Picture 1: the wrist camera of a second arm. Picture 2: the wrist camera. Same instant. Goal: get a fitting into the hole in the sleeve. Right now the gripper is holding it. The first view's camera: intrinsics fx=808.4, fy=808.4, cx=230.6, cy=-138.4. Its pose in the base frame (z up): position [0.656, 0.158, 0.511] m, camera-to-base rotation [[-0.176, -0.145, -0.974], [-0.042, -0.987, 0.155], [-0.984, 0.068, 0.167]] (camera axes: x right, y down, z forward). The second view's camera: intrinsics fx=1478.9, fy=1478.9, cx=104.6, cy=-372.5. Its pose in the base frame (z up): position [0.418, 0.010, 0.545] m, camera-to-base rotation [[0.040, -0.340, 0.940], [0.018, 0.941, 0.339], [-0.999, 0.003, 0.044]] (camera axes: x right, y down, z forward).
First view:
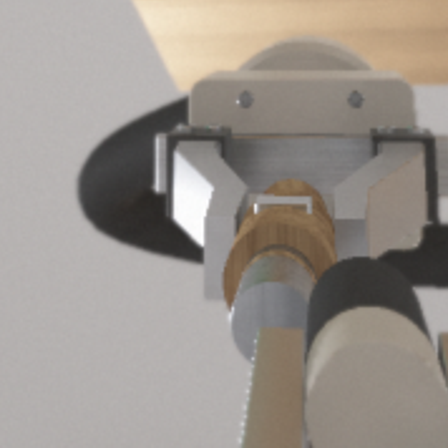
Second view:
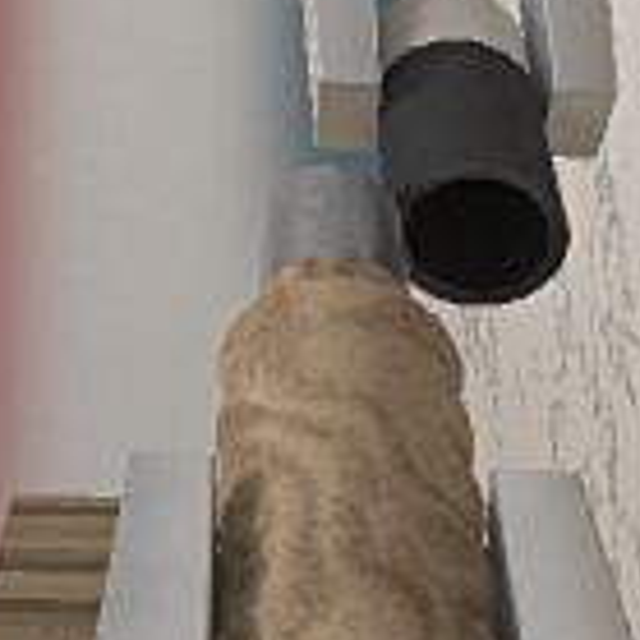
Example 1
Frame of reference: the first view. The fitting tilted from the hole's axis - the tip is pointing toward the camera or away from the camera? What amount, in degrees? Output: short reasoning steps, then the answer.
Tip at (272, 325)
50 mm back along its center line: (289, 232)
If it were straight, that would be at (285, 226)
The difference has a component of 5.4 px away from the camera
At about 5.06 px/mm, that's 5.4 / 5.06 = 1.1 mm
Its tail end leans asin(1.1 / 50) = 1° that way, so its tip points toward the camera
Answer: toward, 1°
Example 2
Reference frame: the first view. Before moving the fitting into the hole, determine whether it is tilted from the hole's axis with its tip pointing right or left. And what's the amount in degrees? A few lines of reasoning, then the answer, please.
Tip at (272, 325)
50 mm back along its center line: (289, 232)
If it were straight, that would be at (285, 226)
The difference has a component of 3.8 px right
At about 4.8 px/mm, that's 3.8 / 4.8 = 0.8 mm
Its tail end leans asin(0.8 / 50) = 1° that way, so its tip points left
Answer: left, 1°
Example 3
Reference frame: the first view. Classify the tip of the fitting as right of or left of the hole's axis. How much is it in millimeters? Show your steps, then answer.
Tip at (272, 325), hole at (364, 315)
Gap along the axis ≈ 0.3 mm
Pushed straight in, it lands at (272, 326)
Its miss has a component of 92.3 px left
Scale that way ≈ 6.85 px/mm
Offset = 92.3 / 6.85 = 13.5 mm
Answer: left, 13.5 mm
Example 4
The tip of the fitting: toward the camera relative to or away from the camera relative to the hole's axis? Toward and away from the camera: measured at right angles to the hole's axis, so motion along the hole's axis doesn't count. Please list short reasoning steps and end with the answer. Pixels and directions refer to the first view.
The first view: tip at (272, 325), hole at (364, 315)
The second view: tip at (329, 219), hole at (478, 239)
Let g be the gap along the axis, d the offset away from the first view's camera, and s the offset to the right in the first view
s ≈ -13.5 mm
In the first view it looks -0.1 mm out along the axis: 0.35 g - 0.93 d - 0.13 s = -0.1
In the second view it looks -2.8 mm out along the axis: 0.67 g - 0.73 d + 0.11 s = -2.8
Solving: g = 0.4 mm, d = 2.1 mm
Answer: away
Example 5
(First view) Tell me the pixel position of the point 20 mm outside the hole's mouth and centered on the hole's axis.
(357, 268)
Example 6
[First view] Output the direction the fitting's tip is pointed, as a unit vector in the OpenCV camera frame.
[-0.12, -0.17, -0.98]
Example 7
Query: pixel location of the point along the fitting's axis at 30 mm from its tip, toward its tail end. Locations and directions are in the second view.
(347, 504)
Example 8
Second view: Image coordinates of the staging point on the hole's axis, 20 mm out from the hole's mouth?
(509, 422)
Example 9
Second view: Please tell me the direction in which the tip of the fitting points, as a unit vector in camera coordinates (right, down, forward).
[0.10, -0.32, 0.94]
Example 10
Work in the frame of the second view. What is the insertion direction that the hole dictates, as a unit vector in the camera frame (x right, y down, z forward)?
[0.11, -0.34, 0.93]
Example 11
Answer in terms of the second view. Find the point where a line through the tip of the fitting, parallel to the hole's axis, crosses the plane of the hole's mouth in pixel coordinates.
(329, 217)
